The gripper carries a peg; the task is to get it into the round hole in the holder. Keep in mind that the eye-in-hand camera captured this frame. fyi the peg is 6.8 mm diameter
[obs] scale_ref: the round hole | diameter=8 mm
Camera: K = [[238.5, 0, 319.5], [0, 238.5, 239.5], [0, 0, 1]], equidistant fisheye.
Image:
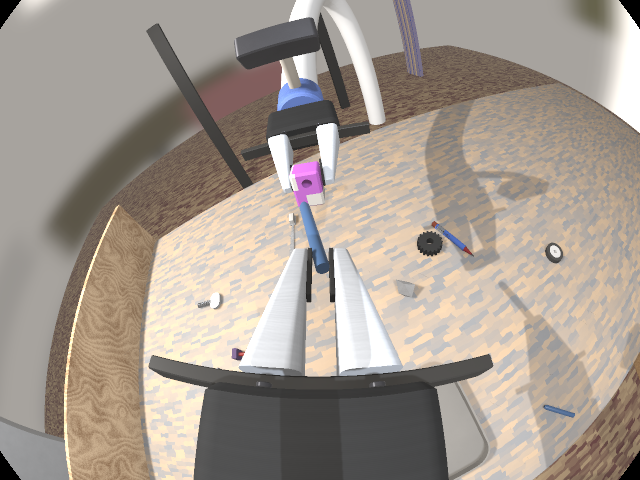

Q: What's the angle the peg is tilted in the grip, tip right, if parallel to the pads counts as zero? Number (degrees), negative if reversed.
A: -11
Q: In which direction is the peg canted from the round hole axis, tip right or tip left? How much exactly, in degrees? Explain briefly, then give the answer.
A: Tip at [303, 204]
50 mm back along its center line: [317, 250]
If it were straight, that would be at [296, 261]
The difference has a component of 18.9 px right
At about 1.94 px/mm, that's 18.9 / 1.94 = 9.7 mm
Its rear end leans asin(9.7 / 50) = 11° that way, so its tip points left
Answer: Left, 11°
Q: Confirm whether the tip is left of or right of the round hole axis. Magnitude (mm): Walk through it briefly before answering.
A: Tip at [303, 204], round hole at [306, 183]
Gap along the axis ≈ 27.0 mm
Pushed straight in, it lands at [306, 183]
Its miss has a component of 0.4 px left
Scale that way ≈ 1.3 px/mm
Offset = 0.4 / 1.3 = 0.3 mm
Answer: Left, 0.3 mm
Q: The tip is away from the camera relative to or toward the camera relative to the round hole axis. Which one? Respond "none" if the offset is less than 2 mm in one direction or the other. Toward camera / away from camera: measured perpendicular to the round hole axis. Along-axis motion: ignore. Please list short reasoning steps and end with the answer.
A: Tip at [303, 204], round hole at [306, 183]
Gap along the axis ≈ 27.0 mm
Pushed straight in, it lands at [306, 183]
Its miss has a component of 0.4 px toward the camera
Scale that way ≈ 1.1 px/mm
Offset = 0.4 / 1.1 = 0.4 mm
Answer: none
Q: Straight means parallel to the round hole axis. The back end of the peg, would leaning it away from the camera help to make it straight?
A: Yes
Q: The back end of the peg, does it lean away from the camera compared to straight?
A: No
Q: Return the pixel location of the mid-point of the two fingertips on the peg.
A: [320, 252]
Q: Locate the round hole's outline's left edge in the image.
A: [301, 183]
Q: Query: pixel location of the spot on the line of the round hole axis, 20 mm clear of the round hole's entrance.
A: [304, 198]
